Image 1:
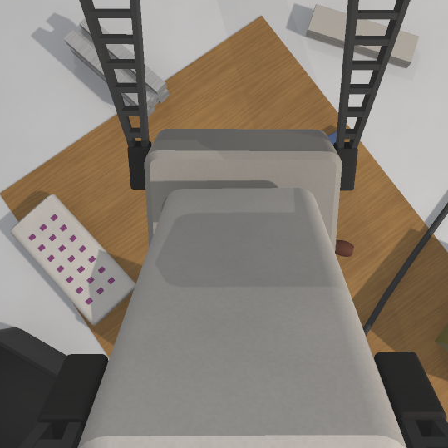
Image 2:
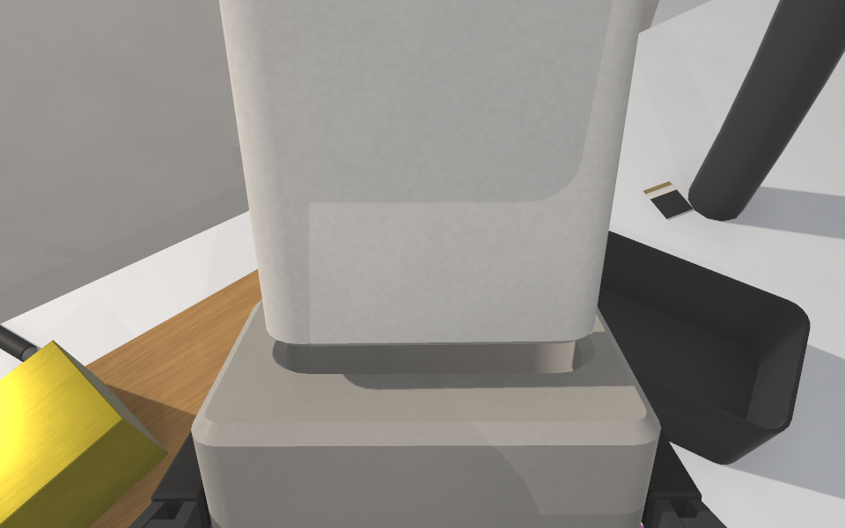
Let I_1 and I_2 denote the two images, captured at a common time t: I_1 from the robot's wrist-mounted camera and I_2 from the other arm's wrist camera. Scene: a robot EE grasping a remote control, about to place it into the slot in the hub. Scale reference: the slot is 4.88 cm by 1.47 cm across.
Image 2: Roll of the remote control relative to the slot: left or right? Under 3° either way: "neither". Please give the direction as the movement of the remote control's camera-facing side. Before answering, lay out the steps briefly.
Across its tip, its midline runs from (279, 325) to (580, 321)
Matched to the slot, that would run from (279, 323) to (581, 323)
So it's rolled about 1° right
Final answer: neither
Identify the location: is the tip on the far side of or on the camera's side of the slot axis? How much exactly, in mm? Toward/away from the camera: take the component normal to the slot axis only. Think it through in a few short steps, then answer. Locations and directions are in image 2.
Image 2: tip at (430, 323), slot at (433, 341)
Image 1: tip at (240, 207), slot at (238, 215)
Let g be the gap along the axis, d the offset away from image 2's camera, and s the offset to the right in image 2
s ≈ -0.4 mm
In image 2 it looks 2.7 mm out along the axis: 0.84 g + 0.54 d = 2.7
In image 1 it looks -2.6 mm out along the axis: 0.4 g + 0.92 d - 0.02 s = -2.6
Solving: g = 7.0 mm, d = -5.9 mm
Final answer: camera's side, 5.9 mm
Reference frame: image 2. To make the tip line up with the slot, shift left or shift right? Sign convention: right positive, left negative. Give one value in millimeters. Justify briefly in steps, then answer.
Tip at (430, 323), slot at (433, 341)
Gap along the axis ≈ 7.0 mm
Pushed straight in, it lands at (430, 362)
Its miss has a component of 2.8 px left
Scale that way ≈ 6.25 px/mm
Offset = 2.8 / 6.25 = 0.4 mm
Final answer: 0.4
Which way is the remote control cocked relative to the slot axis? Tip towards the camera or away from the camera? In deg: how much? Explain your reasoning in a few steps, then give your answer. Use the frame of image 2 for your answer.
If it were straight, the remote control would be seen about 59° from end-on
It's seen about 57° from end-on
Its tail end leans 59 - 57 = 2° towards the camera, so its tip points away from the camera
Final answer: away, 2°
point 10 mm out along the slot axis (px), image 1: (238, 228)
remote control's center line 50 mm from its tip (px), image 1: (240, 283)
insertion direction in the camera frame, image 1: [0.00, -0.37, 0.93]
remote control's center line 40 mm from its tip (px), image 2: (431, 40)
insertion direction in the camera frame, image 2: [0.01, 0.90, 0.43]
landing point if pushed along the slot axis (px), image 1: (240, 199)
